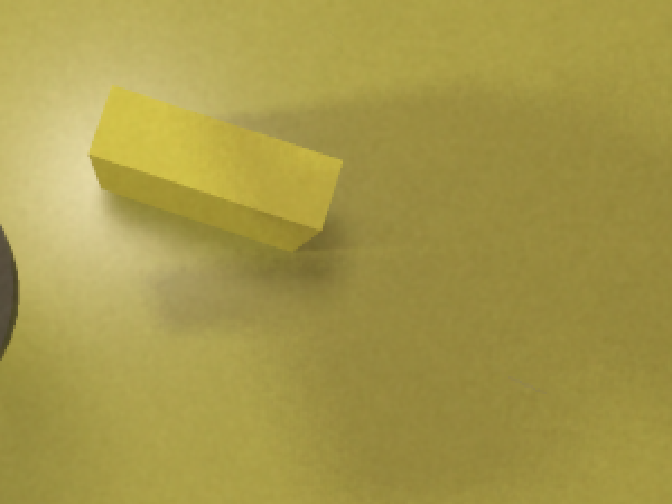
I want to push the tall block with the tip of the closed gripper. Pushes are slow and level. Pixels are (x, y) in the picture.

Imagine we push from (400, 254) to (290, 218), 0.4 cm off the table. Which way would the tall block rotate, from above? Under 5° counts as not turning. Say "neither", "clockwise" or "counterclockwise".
neither
